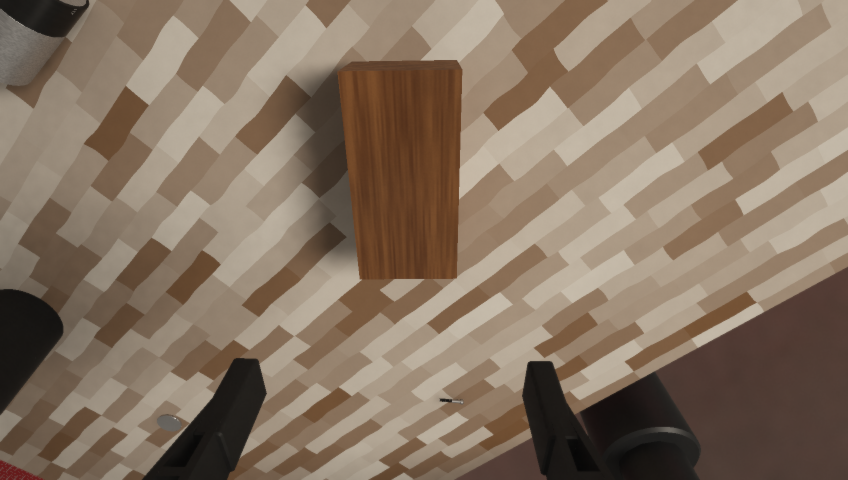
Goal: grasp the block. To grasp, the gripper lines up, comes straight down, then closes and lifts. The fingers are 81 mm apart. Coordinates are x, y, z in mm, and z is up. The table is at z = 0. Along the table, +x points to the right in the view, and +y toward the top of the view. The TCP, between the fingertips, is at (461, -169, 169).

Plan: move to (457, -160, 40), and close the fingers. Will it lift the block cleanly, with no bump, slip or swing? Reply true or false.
true

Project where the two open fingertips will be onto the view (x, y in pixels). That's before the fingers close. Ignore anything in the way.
(332, 191) and (474, 192)
